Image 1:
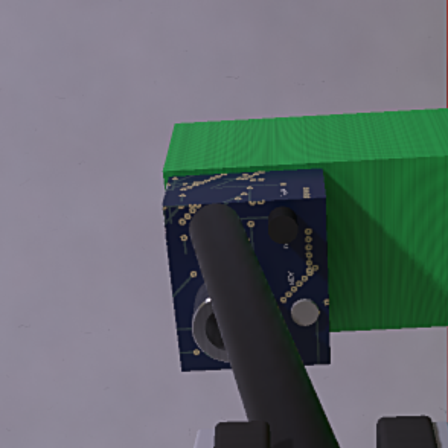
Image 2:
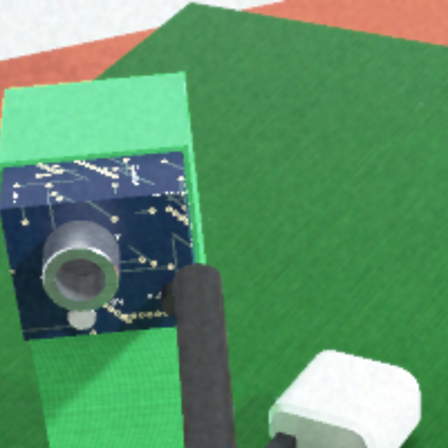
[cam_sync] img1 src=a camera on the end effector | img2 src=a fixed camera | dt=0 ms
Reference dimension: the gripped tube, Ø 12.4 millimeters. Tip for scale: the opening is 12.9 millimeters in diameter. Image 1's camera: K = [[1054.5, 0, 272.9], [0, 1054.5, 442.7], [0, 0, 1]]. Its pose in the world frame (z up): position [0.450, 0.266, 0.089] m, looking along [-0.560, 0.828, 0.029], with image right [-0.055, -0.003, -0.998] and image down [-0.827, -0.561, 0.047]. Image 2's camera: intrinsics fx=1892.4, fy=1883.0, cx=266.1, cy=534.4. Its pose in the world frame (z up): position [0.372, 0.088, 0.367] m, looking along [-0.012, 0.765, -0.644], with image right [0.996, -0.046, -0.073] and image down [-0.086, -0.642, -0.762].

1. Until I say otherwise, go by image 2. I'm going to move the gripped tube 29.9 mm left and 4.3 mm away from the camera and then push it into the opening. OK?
Not yet. Swing the gripped tube's tail end 10° toward the camera, pivoting on its tip. Then make that move, and slide it straight in.
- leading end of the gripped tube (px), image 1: (215, 229)
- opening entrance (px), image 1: (230, 329)
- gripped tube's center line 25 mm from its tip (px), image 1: (231, 270)
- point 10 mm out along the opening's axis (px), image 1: (229, 347)
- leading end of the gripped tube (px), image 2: (197, 281)
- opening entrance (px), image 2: (80, 280)
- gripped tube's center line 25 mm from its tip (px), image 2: (203, 350)
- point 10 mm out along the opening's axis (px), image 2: (79, 301)
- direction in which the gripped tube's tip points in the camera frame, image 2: [-0.08, -0.77, 0.64]
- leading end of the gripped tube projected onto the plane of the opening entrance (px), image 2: (196, 266)
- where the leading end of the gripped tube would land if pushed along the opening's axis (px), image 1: (216, 217)
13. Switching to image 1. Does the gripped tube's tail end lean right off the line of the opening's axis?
yes
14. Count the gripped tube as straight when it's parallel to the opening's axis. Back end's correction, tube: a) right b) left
b
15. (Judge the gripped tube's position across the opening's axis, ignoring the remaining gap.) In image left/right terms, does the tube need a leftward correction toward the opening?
No
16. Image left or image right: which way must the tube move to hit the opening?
Image right
